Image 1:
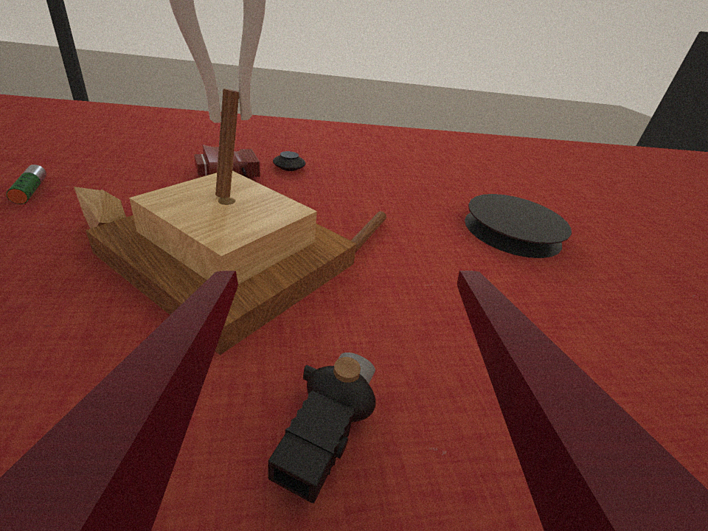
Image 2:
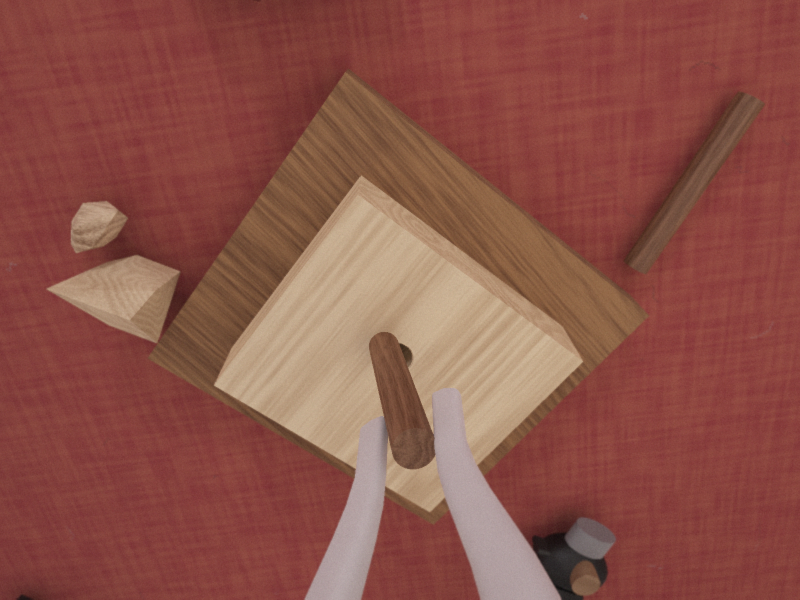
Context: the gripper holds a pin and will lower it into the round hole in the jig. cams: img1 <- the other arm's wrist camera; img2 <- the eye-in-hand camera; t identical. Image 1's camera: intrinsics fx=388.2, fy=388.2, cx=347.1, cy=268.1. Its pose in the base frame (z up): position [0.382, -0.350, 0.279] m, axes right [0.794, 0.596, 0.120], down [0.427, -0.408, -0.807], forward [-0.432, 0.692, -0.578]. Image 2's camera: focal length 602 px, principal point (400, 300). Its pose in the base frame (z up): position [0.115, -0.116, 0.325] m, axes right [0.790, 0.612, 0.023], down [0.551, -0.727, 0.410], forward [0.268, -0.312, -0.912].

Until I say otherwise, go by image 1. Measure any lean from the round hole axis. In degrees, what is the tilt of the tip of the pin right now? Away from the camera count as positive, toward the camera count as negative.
-8°
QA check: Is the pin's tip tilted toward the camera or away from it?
The tip is tilted 8° toward the camera.
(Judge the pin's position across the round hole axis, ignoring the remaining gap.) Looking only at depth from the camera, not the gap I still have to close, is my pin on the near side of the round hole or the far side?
It's on the far side.
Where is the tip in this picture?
(222, 195)
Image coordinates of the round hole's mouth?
(226, 200)
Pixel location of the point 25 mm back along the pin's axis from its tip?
(225, 160)
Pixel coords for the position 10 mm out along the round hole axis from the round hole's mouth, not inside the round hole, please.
(225, 187)
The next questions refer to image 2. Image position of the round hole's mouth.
(395, 358)
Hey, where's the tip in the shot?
(383, 346)
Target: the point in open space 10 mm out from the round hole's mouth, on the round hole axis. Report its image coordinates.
(396, 374)
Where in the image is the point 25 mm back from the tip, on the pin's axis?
(392, 374)
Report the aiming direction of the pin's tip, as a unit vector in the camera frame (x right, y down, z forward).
[-0.12, -0.25, 0.96]
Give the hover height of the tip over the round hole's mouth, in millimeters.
1.1 mm
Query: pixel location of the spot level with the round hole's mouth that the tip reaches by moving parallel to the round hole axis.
(383, 344)
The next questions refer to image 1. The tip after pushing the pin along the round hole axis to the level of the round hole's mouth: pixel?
(222, 197)
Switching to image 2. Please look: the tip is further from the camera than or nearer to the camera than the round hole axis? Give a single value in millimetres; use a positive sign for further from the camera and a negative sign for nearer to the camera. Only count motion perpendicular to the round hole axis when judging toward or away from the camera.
-5.3
